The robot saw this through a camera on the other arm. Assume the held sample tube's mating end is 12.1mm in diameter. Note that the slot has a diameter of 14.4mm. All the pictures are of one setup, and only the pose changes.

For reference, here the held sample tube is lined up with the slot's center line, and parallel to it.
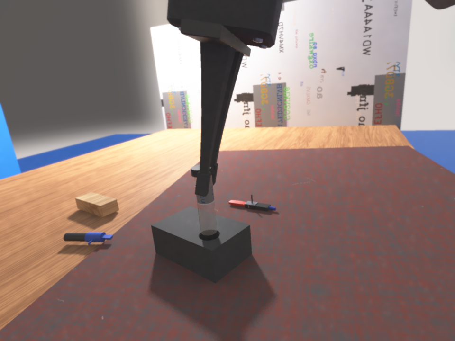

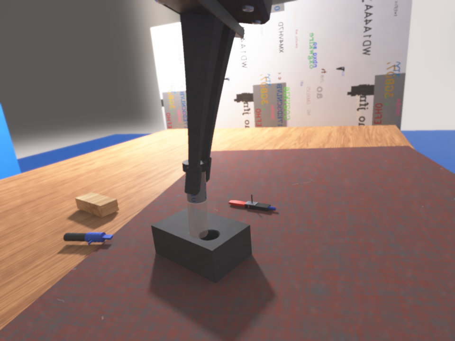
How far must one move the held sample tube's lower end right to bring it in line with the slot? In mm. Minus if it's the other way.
+7.1
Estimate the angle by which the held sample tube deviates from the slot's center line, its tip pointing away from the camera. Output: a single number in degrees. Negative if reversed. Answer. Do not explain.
+1
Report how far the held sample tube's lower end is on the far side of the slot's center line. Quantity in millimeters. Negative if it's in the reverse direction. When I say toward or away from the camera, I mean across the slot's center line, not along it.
-19.1
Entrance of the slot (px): (209, 234)
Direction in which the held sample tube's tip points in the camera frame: [0.02, 0.96, 0.29]

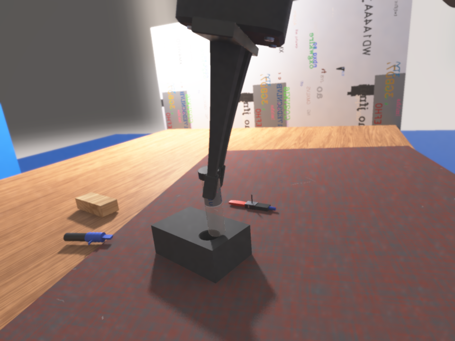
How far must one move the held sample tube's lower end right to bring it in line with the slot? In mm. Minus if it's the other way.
-5.8
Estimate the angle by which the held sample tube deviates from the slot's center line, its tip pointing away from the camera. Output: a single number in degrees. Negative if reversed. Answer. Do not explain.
+5
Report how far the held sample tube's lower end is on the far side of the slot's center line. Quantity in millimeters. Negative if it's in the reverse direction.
-1.6
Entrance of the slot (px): (209, 234)
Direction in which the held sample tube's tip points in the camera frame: [0.10, 0.93, 0.37]

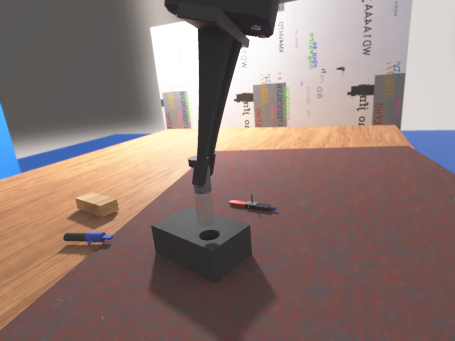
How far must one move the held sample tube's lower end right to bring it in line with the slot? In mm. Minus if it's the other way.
+1.1
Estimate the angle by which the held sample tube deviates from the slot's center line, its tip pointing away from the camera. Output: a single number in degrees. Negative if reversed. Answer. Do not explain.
0
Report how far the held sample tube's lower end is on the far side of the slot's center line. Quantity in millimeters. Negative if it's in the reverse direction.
+1.2
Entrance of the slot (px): (209, 234)
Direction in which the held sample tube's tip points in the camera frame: [0.08, 0.95, 0.29]

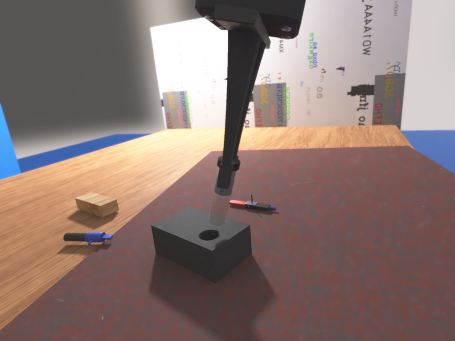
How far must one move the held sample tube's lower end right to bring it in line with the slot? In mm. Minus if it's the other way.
-6.3
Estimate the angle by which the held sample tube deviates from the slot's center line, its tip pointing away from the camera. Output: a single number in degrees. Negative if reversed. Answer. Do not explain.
+7
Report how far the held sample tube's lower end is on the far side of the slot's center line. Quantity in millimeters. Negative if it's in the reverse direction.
+2.7
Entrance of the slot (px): (209, 234)
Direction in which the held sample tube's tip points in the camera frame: [-0.19, 0.91, 0.37]
